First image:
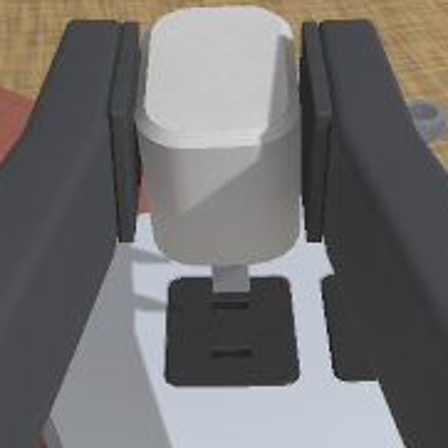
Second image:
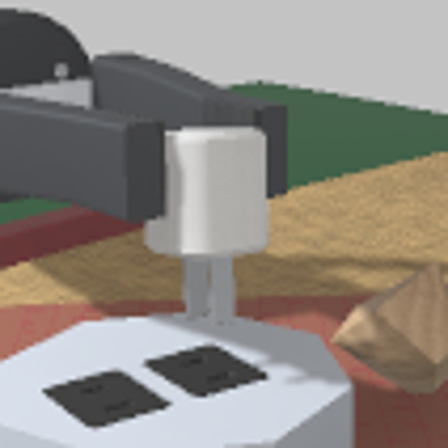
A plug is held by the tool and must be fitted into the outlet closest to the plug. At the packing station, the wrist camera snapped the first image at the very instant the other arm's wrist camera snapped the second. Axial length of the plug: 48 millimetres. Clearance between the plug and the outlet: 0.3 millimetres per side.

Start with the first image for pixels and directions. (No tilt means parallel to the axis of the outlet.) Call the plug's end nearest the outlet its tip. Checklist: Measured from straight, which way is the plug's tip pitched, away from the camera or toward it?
The tip is pitched 9° away from the camera.
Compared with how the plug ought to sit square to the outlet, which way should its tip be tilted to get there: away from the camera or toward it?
Toward it
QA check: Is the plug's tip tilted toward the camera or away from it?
The tip is tilted 9° away from the camera.
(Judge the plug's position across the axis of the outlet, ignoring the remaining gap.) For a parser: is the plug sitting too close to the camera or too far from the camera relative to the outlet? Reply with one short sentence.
It is too far from the camera.
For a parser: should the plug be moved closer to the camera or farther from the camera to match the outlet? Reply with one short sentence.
It should be moved closer to the camera.
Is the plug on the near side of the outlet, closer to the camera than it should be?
No
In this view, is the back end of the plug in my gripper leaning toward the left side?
Yes
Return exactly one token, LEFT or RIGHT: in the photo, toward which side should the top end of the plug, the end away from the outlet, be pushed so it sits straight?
RIGHT
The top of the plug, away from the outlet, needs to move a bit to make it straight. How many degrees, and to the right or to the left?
3° to the right
